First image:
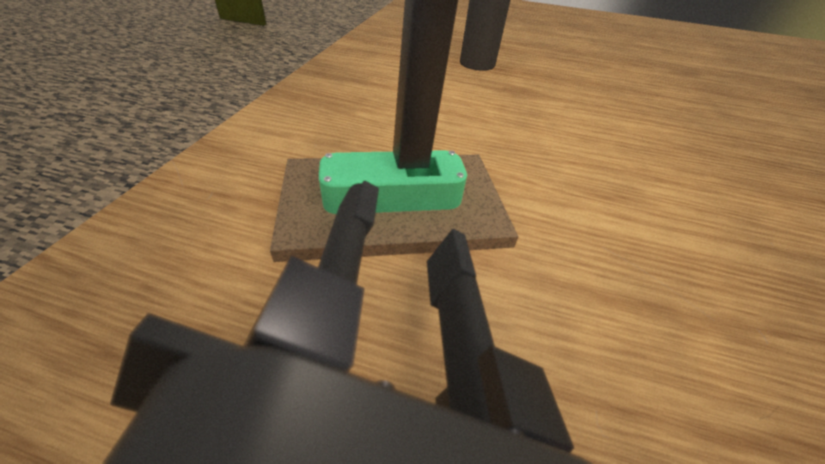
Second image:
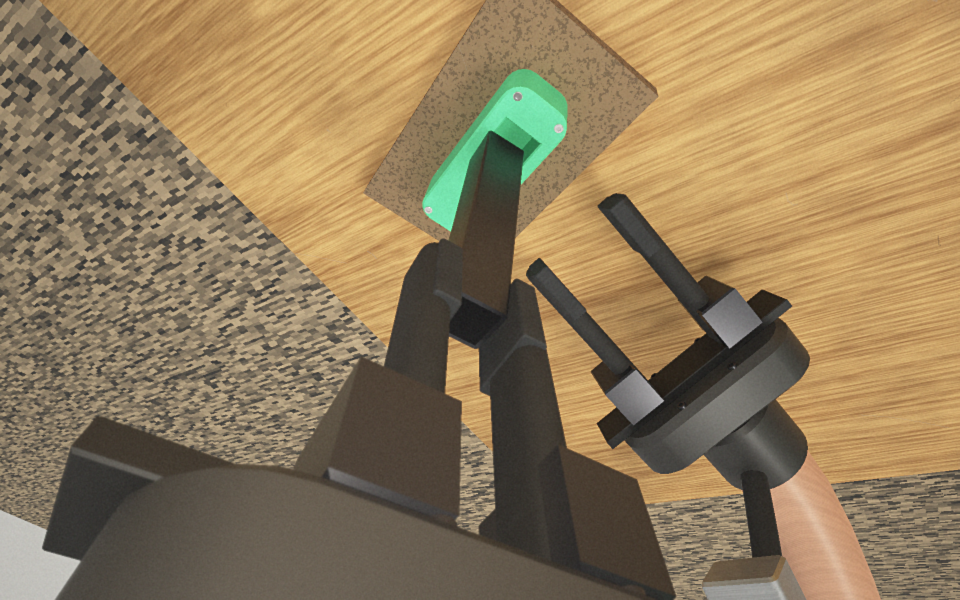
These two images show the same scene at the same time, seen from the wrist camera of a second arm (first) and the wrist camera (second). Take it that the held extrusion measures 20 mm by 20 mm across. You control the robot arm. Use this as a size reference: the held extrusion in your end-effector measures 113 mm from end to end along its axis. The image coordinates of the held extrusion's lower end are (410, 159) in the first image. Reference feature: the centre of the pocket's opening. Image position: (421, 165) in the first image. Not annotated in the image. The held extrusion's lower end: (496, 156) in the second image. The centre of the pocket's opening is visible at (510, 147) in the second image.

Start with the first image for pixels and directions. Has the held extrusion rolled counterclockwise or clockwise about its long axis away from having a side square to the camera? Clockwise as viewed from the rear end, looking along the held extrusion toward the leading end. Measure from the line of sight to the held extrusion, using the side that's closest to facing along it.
counterclockwise

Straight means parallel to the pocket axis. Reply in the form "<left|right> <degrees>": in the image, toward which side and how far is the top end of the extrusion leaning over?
right 3

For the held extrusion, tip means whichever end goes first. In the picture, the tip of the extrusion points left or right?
left

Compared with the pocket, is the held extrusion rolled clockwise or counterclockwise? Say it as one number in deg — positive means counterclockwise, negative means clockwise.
4

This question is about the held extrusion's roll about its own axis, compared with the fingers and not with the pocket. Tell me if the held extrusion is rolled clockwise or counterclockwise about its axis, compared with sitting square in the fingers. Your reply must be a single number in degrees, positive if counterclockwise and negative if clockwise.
0

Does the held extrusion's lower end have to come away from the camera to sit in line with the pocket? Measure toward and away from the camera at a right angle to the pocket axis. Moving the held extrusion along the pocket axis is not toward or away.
no

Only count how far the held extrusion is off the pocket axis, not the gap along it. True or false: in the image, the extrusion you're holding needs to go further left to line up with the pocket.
False

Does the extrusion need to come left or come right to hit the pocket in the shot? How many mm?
Right, 7.1 mm

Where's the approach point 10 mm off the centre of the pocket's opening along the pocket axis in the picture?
(423, 152)

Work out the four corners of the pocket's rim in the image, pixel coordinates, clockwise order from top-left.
(403, 156), (434, 156), (440, 175), (407, 176)

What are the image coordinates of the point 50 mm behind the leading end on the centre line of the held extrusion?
(420, 77)

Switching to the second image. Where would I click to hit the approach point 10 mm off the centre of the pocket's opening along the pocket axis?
(508, 157)

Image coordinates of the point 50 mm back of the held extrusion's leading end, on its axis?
(486, 213)

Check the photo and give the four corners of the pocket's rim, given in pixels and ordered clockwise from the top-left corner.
(506, 118), (540, 144), (514, 174), (480, 150)

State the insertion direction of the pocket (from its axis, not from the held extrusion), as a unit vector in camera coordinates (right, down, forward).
[0.14, -0.69, 0.71]

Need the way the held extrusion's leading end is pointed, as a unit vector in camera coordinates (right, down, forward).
[0.11, -0.67, 0.73]

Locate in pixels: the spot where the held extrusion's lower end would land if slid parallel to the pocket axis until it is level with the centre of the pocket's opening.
(497, 153)

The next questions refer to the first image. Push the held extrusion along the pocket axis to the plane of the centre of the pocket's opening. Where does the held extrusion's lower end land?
(410, 163)

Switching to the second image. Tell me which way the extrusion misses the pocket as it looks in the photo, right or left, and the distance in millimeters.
Left, 5.5 millimeters

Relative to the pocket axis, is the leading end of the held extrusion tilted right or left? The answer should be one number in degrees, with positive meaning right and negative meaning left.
-1

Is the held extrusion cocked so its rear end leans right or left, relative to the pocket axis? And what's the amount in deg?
right, 1°
